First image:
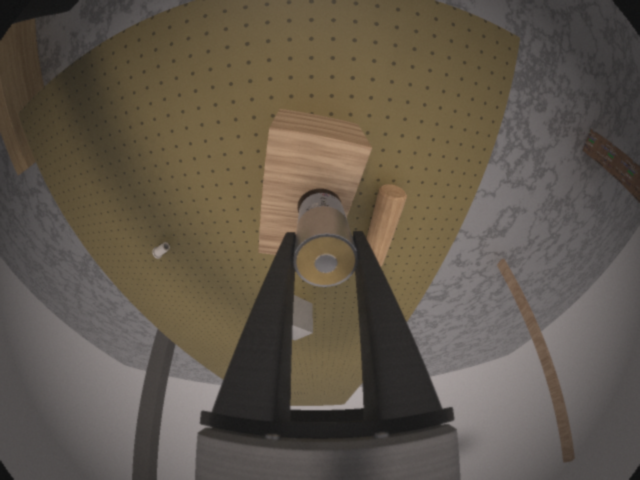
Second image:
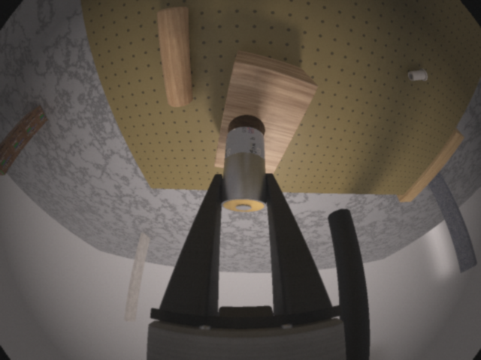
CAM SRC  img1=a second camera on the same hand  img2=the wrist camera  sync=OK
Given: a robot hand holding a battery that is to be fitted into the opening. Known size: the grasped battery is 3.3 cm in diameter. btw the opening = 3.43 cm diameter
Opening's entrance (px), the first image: (319, 207)
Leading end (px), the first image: (321, 214)
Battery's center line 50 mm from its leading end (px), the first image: (324, 251)
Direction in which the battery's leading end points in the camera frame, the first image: [-0.04, -0.53, 0.85]
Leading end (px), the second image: (245, 139)
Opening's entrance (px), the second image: (246, 130)
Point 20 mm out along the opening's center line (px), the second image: (246, 144)
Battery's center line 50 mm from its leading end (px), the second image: (243, 192)
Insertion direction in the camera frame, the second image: [0.03, -0.80, 0.60]
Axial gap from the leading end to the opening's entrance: 11 mm
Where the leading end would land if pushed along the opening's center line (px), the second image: (245, 132)
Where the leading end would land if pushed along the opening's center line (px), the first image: (320, 205)

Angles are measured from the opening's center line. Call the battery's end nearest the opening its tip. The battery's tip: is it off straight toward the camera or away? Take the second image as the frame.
Toward, by 14°.

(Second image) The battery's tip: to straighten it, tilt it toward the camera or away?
Away, by 14°.

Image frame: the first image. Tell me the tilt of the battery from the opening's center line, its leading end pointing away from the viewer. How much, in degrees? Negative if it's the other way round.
14

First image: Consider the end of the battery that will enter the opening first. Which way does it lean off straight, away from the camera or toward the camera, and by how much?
Away from the camera, 14°
